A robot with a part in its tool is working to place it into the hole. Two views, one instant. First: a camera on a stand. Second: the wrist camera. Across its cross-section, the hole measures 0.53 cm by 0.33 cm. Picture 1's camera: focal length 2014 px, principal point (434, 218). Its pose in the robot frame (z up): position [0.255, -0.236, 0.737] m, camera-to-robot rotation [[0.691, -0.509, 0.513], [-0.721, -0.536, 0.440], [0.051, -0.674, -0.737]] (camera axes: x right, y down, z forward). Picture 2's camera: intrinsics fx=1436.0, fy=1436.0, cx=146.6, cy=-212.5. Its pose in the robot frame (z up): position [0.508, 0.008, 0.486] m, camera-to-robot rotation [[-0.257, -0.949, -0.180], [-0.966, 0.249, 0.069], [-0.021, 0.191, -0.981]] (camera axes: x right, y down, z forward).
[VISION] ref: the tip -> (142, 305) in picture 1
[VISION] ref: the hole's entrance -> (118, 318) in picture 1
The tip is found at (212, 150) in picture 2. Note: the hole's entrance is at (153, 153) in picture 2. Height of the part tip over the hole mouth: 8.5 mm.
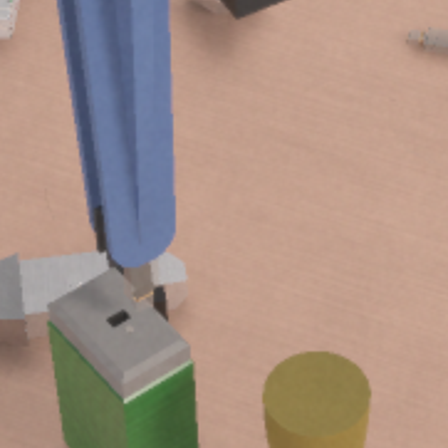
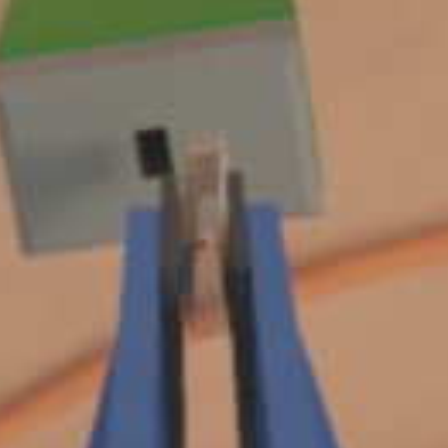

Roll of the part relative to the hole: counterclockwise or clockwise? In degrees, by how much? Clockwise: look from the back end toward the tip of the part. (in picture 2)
clockwise, 1 deg

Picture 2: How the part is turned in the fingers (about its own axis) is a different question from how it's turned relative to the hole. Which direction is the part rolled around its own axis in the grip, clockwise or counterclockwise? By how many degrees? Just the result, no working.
counterclockwise, 6 deg

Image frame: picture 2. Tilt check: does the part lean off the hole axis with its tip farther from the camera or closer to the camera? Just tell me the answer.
farther

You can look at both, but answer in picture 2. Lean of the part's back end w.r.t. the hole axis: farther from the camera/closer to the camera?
closer

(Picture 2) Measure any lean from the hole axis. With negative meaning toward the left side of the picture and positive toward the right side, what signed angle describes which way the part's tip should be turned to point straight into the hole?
-3°

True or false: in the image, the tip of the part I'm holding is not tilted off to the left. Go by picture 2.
True

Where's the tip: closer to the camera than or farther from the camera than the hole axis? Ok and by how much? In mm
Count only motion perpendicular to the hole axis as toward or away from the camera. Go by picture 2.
closer, 4 mm

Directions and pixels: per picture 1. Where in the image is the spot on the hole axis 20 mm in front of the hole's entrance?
(113, 265)

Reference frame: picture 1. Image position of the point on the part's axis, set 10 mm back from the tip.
(141, 277)

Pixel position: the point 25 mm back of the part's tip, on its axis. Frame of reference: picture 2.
(204, 271)

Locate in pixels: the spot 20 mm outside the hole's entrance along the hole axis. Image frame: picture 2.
(150, 251)

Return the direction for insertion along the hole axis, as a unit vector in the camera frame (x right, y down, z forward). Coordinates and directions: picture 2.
[0.02, -0.19, 0.98]

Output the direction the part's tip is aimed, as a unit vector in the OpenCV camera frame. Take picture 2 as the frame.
[0.07, -0.14, 0.99]

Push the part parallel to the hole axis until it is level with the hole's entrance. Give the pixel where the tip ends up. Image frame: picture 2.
(210, 114)

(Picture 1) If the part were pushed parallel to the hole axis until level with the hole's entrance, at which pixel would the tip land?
(144, 327)

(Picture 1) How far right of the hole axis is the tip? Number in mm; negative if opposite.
6

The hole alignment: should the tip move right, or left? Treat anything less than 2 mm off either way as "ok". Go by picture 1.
left
